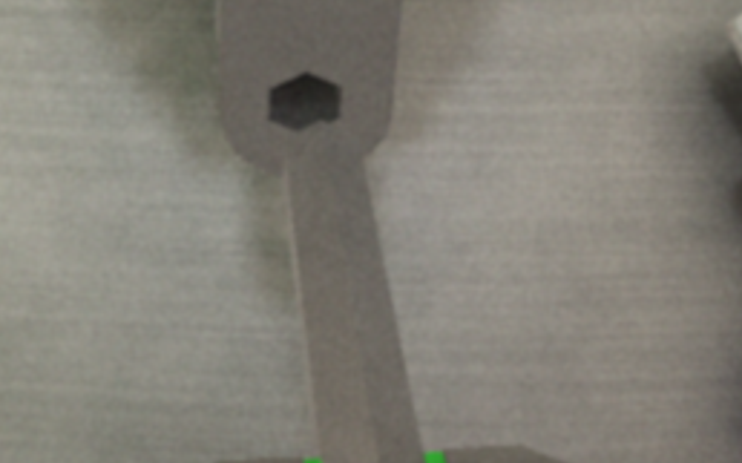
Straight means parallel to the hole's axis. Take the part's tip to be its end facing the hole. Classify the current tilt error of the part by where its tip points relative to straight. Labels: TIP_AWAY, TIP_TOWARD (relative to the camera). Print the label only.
TIP_AWAY

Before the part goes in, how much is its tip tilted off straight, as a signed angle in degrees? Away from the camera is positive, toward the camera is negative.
+13°

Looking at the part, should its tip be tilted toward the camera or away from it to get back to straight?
toward

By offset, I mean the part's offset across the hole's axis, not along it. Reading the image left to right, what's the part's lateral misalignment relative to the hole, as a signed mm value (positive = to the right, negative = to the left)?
+0.7 mm

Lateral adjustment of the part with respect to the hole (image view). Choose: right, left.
Left

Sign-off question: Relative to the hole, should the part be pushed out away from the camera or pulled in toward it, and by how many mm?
Out away from the camera, 1.5 mm

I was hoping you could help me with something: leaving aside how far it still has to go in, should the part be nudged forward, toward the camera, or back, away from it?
back
